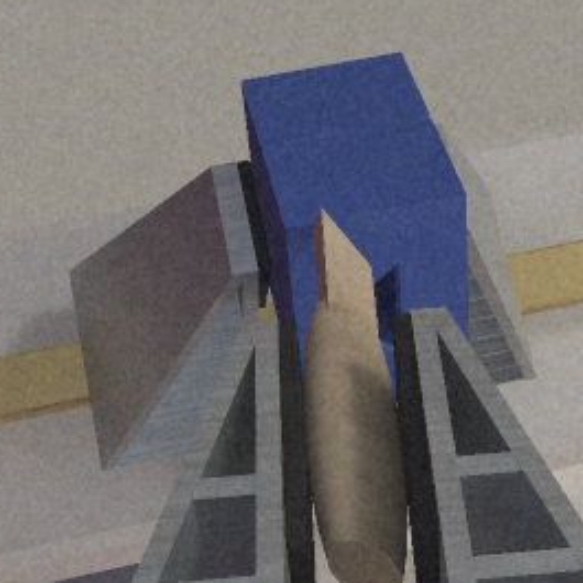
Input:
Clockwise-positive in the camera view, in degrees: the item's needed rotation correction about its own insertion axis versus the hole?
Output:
28°

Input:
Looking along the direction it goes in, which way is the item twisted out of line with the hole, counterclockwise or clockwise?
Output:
It's twisted 28° counterclockwise out of line.

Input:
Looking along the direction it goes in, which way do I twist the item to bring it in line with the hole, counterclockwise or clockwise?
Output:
Twist it 28° clockwise.

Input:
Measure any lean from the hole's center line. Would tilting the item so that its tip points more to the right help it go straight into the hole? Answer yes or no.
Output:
no

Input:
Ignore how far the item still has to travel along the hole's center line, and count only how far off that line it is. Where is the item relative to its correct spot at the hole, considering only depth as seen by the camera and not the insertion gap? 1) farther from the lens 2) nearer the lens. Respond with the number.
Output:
2

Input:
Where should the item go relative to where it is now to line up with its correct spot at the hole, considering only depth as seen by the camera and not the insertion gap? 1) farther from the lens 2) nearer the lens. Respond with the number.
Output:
1

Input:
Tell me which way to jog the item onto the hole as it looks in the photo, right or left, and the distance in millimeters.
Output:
Right, 1.7 millimeters

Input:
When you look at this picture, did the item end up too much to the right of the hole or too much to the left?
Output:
left

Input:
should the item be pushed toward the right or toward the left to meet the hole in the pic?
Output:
toward the right
